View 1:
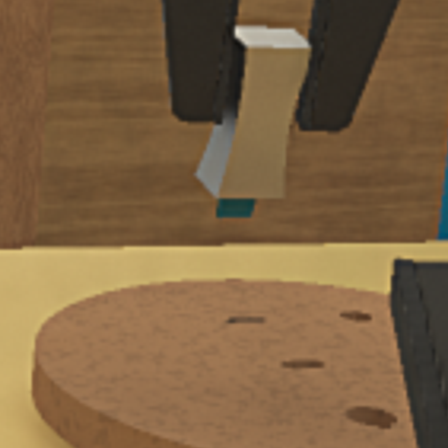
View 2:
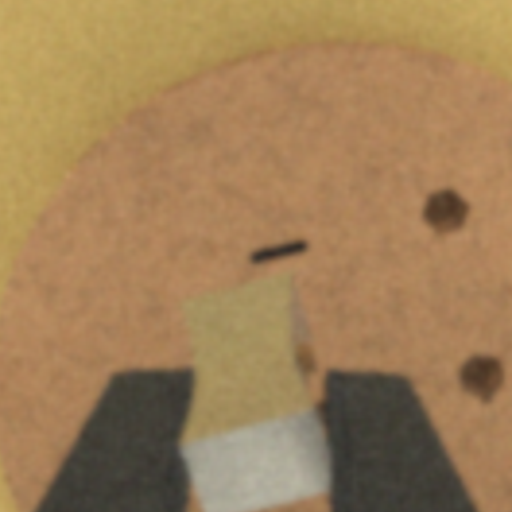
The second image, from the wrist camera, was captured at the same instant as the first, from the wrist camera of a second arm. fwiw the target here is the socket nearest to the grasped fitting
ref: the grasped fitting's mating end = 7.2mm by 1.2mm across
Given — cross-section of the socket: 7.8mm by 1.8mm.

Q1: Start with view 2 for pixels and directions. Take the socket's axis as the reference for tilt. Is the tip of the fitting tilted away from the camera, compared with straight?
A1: No
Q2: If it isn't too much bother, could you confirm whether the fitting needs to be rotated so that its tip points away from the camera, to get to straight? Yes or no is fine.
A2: Yes
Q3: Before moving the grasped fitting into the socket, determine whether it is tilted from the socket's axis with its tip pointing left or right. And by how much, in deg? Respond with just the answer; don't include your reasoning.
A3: left, 4°
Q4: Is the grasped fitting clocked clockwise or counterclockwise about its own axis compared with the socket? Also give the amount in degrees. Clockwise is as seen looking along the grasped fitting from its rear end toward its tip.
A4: counterclockwise, 2°
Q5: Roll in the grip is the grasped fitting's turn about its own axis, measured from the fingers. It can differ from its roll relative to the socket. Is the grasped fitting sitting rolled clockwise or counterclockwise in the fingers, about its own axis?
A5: counterclockwise
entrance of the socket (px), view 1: x=246, y=320
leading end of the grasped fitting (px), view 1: x=233, y=216
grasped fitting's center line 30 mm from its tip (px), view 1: x=266, y=55
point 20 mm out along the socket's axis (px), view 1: x=257, y=209
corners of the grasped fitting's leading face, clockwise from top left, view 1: x=214, y=215, x=250, y=215, x=252, y=218, x=216, y=218
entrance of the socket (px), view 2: x=279, y=251
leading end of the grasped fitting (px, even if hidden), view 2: x=244, y=296
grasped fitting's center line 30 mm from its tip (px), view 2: x=259, y=446
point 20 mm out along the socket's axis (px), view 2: x=280, y=297
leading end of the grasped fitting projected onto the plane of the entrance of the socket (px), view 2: x=247, y=253
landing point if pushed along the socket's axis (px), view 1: x=223, y=319
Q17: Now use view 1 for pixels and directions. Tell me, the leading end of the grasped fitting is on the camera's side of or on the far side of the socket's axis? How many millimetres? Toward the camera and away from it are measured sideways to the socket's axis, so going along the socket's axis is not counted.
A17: camera's side, 1.1 mm
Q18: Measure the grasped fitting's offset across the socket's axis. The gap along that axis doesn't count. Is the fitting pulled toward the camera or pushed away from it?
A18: pulled
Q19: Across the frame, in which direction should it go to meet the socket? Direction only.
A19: right
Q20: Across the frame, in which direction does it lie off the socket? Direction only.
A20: left
